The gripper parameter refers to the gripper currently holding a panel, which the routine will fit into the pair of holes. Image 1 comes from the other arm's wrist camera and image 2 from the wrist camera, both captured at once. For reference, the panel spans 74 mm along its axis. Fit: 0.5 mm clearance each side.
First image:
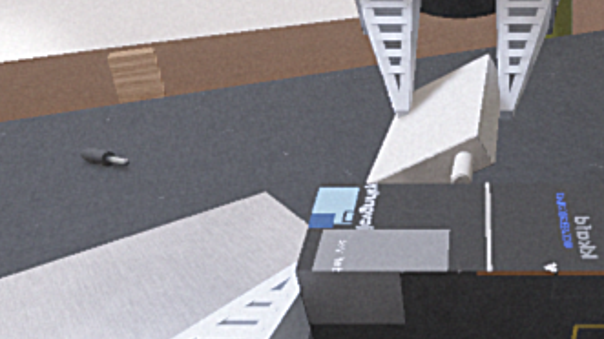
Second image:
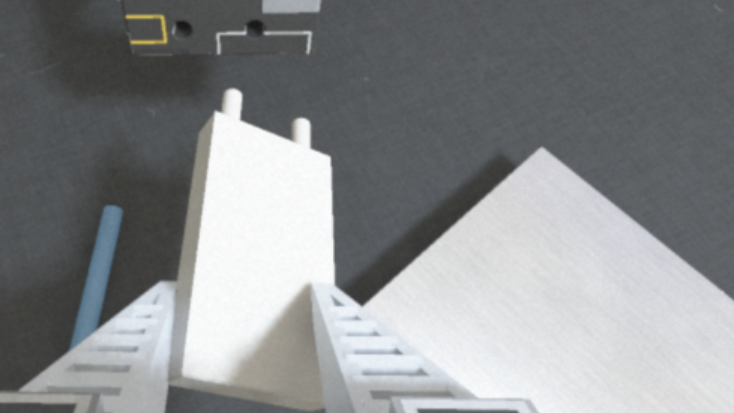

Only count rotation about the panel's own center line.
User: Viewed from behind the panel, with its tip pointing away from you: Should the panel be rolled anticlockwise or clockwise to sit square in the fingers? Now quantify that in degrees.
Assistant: Anticlockwise, 28.5°
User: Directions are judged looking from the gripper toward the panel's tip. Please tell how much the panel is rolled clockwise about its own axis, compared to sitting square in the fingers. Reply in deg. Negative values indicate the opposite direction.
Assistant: 28.5
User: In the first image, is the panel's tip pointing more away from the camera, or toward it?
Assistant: Toward
